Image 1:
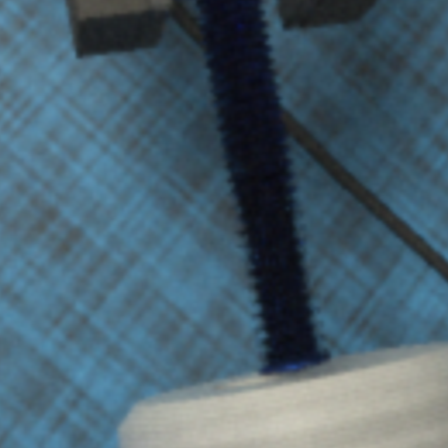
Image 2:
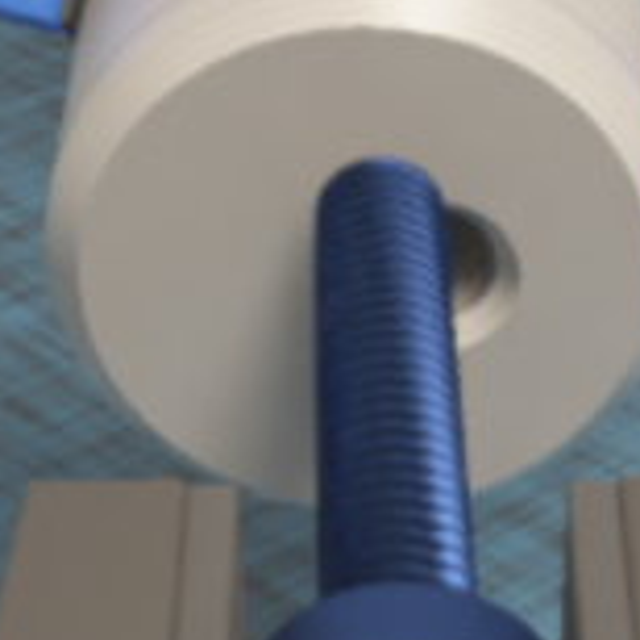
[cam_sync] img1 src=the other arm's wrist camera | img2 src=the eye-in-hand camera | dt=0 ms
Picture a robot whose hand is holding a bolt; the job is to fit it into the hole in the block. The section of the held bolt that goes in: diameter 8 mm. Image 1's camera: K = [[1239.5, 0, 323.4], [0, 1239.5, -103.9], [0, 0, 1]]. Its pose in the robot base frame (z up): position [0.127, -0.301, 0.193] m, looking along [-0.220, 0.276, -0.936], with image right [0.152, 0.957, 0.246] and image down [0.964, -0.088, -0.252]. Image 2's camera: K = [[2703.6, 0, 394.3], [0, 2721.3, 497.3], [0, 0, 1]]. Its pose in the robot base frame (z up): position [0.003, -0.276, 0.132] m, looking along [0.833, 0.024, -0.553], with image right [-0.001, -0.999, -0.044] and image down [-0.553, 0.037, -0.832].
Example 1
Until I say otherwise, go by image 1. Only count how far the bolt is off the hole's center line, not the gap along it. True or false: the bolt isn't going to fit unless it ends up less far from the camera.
False
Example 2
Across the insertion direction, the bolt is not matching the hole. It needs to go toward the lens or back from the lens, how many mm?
Back from the lens, 5 mm.
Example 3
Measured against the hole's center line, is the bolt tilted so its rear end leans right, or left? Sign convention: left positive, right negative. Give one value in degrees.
+1
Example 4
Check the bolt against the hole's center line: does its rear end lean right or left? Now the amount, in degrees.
1° left
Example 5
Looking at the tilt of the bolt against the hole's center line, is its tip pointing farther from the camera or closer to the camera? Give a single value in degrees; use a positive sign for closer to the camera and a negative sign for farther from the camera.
0
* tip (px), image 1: (295, 368)
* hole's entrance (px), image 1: (261, 379)
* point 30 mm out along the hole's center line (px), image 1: (220, 104)
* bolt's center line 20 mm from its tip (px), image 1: (261, 177)
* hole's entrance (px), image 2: (430, 278)
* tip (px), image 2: (379, 210)
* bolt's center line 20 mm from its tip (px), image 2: (388, 414)
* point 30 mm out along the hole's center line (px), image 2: (438, 606)
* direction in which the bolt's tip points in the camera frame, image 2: [-0.03, -0.62, 0.78]
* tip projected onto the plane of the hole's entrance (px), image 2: (379, 204)
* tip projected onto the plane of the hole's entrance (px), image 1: (296, 375)
